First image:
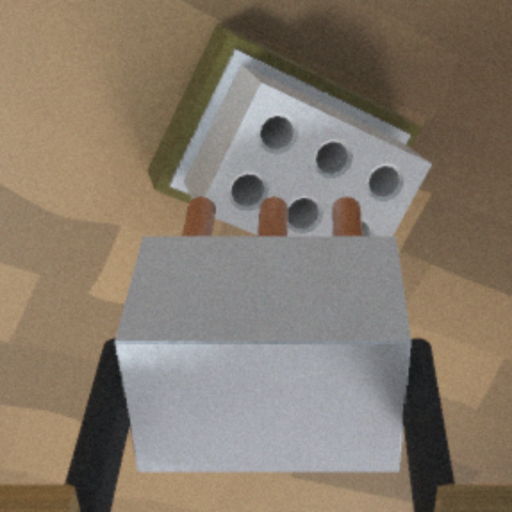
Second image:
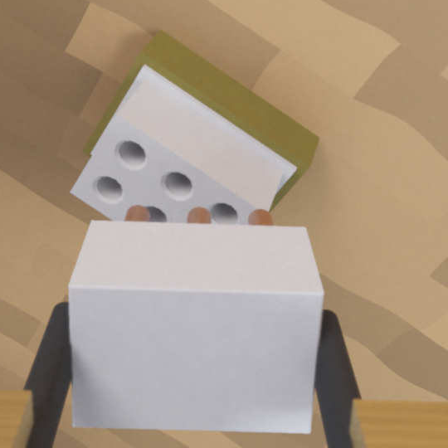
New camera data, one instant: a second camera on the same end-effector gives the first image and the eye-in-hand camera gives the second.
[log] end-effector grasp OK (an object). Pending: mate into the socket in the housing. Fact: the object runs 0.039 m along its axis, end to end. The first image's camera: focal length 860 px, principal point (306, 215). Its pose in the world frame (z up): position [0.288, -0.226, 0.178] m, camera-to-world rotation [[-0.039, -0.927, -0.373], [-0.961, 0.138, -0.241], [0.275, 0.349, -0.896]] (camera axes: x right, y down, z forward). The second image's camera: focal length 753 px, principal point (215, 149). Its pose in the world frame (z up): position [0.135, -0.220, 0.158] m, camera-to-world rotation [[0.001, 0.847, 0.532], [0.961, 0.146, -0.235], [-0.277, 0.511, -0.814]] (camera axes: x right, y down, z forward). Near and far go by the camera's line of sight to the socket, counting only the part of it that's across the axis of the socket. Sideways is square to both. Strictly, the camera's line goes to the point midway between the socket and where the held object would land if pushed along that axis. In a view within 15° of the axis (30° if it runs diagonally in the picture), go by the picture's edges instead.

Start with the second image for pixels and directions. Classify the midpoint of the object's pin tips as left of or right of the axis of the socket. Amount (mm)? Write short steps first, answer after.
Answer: Leading end at (198, 245), socket at (164, 203)
Gap along the axis ≈ 14.7 mm
Pushed straight in, it lands at (218, 203)
Its miss has a component of 47.3 px right
Scale that way ≈ 4.59 px/mm
Offset = 47.3 / 4.59 = 10.3 mm
Final answer: Right, 10.3 mm
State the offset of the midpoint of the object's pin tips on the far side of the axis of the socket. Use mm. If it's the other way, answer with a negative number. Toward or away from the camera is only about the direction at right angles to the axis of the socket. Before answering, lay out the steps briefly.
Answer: The second image: leading end at (198, 245), socket at (164, 203)
The first image: leading end at (274, 237), socket at (318, 187)
Let g be the gap along the axis, d the offset away from the second image's camera, and s the offset to the right in the second image
s ≈ 10.3 mm
In the second image it looks 3.9 mm out along the axis: 0.66 g + 0.75 d - 0.04 s = 3.9
In the first image it looks 1.4 mm out along the axis: 0.43 g - 0.45 d - 0.79 s = 1.4
Solving: g = 14.7 mm, d = -7.2 mm
Final answer: -7.2
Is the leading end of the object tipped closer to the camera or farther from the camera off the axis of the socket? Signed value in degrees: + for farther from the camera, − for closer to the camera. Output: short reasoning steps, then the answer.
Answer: Leading end at (198, 245)
30 mm back along its center line: (195, 329)
If it were straight, that would be at (144, 356)
The difference has a component of 38.2 px closer to the camera
At about 4.06 px/mm, that's 38.2 / 4.06 = 9.4 mm
Its tail end leans asin(9.4 / 30) = 18° that way, so its leading end points farther from the camera
Final answer: 18
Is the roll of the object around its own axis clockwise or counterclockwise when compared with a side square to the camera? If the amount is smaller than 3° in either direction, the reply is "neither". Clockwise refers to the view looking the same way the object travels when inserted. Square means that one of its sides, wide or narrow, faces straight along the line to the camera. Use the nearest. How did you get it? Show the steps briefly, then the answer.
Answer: Across its leading end, its midline runs from (129, 243) to (266, 247)
Square to the camera, that would run from (129, 243) to (266, 247)
So it's rolled about 0°
Final answer: neither
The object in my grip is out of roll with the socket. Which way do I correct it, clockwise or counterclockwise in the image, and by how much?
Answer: Clockwise, by 30°.
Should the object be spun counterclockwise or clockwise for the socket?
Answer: Clockwise
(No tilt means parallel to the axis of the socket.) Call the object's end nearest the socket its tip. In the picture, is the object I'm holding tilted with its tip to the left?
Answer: Yes
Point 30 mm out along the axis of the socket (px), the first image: (373, 248)
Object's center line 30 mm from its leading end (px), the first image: (268, 362)
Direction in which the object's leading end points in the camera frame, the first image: [0.00, -0.57, 0.82]
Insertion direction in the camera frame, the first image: [-0.27, -0.35, 0.90]
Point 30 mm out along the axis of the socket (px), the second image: (111, 294)
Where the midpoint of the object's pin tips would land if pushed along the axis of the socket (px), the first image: (255, 208)
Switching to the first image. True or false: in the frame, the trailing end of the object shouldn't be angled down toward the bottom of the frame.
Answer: True
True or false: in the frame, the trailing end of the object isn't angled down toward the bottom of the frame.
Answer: False
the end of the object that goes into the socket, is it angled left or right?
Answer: right
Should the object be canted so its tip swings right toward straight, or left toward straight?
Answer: Left
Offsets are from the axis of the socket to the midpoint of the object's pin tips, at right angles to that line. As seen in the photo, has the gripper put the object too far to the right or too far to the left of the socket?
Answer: It has put it too far to the left.
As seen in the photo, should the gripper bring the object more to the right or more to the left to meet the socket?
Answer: It should bring it more to the right.
